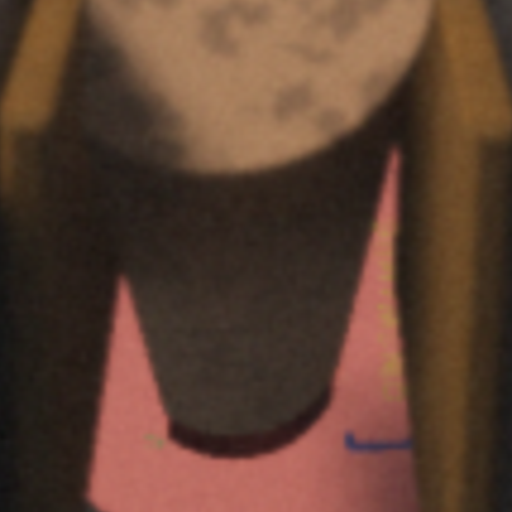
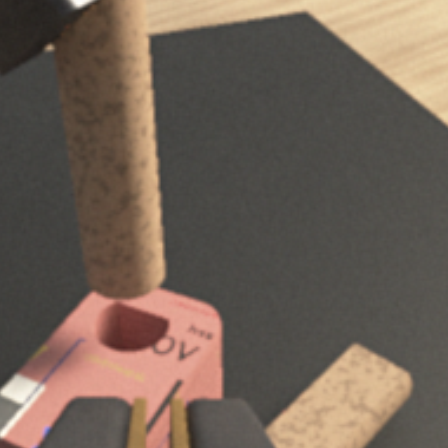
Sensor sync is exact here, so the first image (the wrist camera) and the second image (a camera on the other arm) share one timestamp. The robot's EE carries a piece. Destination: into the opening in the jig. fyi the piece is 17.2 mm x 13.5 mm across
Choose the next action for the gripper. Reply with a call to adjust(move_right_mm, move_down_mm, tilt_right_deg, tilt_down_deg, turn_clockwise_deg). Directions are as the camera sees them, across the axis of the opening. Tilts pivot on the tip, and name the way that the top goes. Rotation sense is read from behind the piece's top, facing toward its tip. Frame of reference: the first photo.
adjust(0.2, -0.2, 1, 0, -2)
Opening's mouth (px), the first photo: [233, 353]
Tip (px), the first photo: [231, 324]
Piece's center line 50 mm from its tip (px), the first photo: [224, 161]
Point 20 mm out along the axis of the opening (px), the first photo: [234, 310]
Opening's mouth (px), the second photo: [131, 324]
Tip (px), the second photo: [125, 274]
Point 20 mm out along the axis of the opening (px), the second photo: [123, 257]
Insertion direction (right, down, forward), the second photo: [0.06, 0.82, 0.58]
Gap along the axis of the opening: 14.9 mm
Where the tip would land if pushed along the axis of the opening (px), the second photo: [131, 323]
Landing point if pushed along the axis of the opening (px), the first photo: [230, 355]
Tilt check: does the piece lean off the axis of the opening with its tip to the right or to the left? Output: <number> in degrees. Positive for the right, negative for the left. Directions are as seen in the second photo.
-1
